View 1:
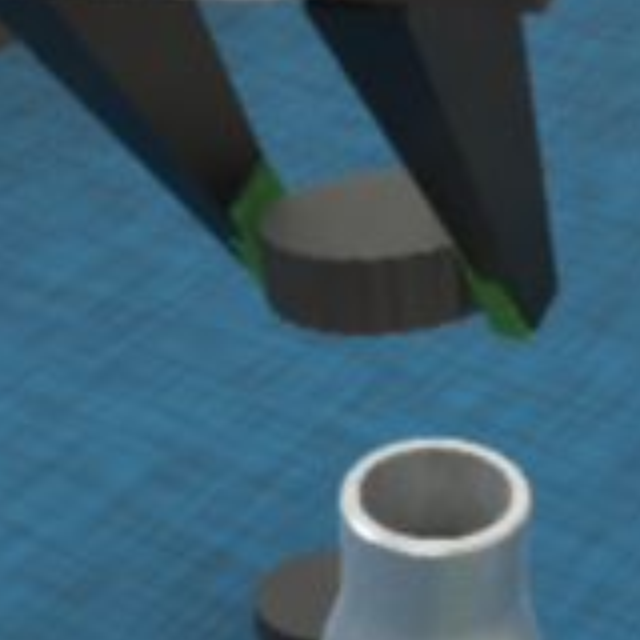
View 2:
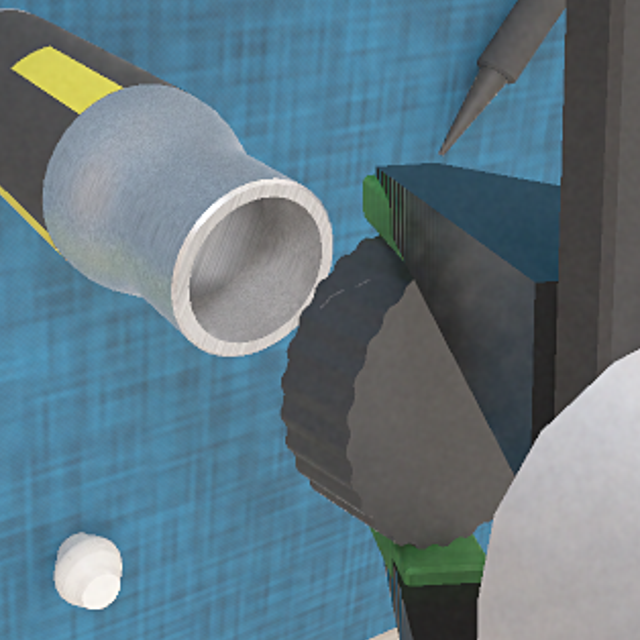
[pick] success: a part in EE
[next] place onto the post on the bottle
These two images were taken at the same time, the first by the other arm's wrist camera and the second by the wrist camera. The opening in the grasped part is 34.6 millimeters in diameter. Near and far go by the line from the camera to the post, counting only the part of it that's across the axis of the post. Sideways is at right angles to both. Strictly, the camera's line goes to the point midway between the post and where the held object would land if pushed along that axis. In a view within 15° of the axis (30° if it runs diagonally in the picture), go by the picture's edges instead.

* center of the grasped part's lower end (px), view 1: (388, 285)
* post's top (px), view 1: (435, 492)
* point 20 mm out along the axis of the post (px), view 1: (437, 392)
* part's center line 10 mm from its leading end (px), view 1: (383, 221)
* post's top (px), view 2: (257, 271)
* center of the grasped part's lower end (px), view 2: (394, 365)
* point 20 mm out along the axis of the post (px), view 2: (330, 324)
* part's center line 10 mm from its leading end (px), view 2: (454, 393)
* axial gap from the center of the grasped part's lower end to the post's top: 40.2 mm
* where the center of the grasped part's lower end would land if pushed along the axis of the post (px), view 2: (229, 247)
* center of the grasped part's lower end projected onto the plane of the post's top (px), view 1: (388, 498)
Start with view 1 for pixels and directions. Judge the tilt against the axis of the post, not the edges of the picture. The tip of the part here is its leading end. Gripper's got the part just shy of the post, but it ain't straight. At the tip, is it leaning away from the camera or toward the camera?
Toward
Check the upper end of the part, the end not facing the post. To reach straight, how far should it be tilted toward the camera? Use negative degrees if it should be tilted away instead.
8°
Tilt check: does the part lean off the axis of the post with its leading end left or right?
right
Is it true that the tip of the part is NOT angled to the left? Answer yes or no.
yes
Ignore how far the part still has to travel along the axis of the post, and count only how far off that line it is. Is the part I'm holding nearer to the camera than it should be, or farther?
It's nearer than it should be.
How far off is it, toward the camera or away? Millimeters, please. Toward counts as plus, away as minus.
+1.8 mm
